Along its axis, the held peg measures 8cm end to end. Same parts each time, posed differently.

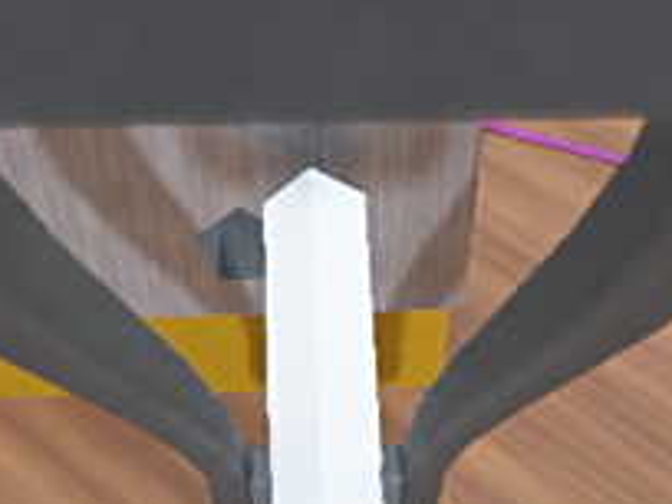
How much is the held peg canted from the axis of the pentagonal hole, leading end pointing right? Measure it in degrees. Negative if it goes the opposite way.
-0.2

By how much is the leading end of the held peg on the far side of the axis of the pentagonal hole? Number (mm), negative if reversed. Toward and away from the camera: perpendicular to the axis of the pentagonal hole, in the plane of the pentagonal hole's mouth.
-12

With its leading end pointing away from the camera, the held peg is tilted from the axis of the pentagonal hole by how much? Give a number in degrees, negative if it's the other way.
-2.6
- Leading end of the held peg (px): (316, 212)
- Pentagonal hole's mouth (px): (243, 247)
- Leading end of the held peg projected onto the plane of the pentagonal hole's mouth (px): (314, 176)

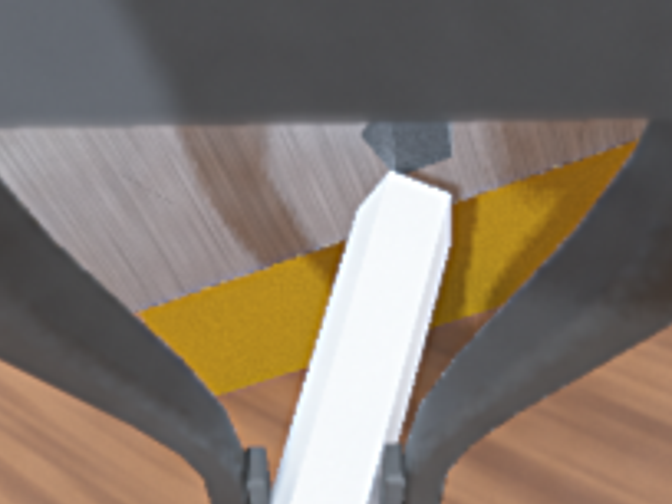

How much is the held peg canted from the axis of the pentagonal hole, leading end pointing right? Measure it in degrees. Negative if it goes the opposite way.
16.0

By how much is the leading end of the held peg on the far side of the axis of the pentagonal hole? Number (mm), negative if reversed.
3

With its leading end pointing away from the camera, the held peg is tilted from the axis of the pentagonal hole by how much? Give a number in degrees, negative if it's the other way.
-3.8
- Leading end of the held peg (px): (408, 215)
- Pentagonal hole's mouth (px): (411, 132)
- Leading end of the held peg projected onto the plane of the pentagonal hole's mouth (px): (402, 154)

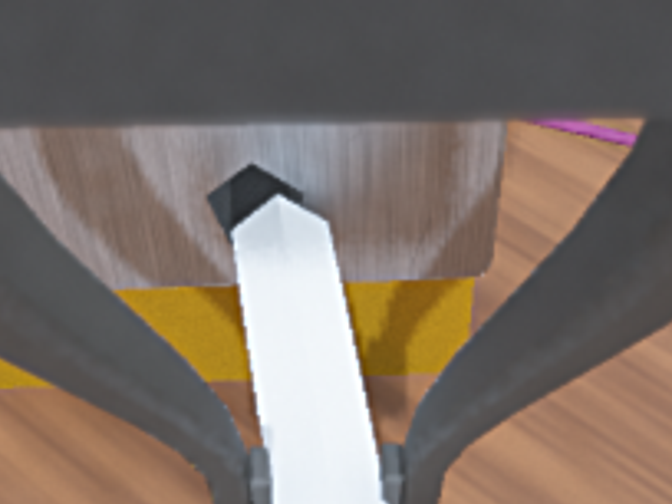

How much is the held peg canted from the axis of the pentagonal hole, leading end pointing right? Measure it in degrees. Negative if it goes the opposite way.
-6.1

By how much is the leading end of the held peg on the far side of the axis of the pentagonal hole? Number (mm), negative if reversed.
3

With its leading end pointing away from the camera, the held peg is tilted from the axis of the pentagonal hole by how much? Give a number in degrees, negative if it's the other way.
2.2
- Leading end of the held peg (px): (280, 240)
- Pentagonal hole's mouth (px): (256, 209)
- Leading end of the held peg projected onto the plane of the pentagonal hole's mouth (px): (280, 228)
